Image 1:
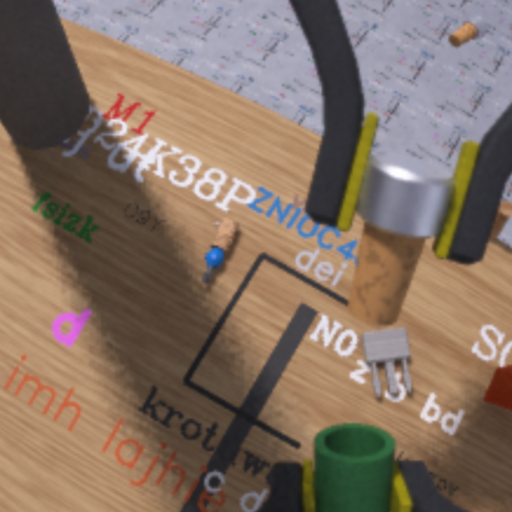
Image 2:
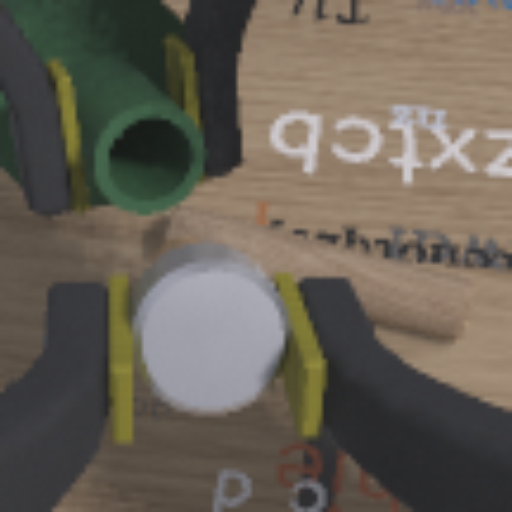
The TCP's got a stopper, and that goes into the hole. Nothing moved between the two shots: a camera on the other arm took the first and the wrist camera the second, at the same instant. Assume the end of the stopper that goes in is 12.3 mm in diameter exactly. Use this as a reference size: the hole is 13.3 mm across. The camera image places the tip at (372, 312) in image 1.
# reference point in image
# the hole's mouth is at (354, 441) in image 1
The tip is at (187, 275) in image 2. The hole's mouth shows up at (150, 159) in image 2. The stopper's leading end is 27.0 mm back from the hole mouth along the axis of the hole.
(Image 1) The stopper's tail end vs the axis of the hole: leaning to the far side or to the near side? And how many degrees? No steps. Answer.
near side, 12°
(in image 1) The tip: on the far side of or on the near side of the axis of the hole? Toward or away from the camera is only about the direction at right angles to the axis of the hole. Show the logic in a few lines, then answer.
Image 1: tip at (372, 312), hole at (354, 441)
Image 2: tip at (187, 275), hole at (150, 159)
Let g be the gap along the axis, d the offset away from image 1's camera, and s the offset to the right in image 1
s ≈ 2.6 mm
In image 1 it looks 27.3 mm out along the axis: 0.88 g + 0.48 d - 0.01 s = 27.3
In image 2 it looks -6.6 mm across the axis (right is positive): -0.61 d - 0.79 s = -6.6
Solving: g = 27.0 mm, d = 7.5 mm
So: far side
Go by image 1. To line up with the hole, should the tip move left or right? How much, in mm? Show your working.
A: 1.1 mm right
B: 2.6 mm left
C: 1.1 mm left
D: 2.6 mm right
Tip at (372, 312), hole at (354, 441)
Gap along the axis ≈ 27.0 mm
Pushed straight in, it lands at (367, 426)
Its miss has a component of 11.8 px right
Scale that way ≈ 4.5 px/mm
Offset = 11.8 / 4.5 = 2.6 mm
So: B
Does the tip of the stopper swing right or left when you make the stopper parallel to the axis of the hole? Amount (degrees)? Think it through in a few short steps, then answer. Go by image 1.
Tip at (372, 312)
30 mm back along its center line: (409, 178)
If it were straight, that would be at (376, 169)
The difference has a component of 31.7 px right
At about 5.13 px/mm, that's 31.7 / 5.13 = 6.2 mm
Its tail end leans asin(6.2 / 30) = 12° that way, so its tip points left
So: right, 12°
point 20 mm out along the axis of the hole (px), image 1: (358, 355)
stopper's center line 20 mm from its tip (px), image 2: (201, 312)
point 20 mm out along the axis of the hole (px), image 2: (189, 203)
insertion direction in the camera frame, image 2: [-0.27, -0.23, 0.93]
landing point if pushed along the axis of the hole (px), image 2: (135, 207)
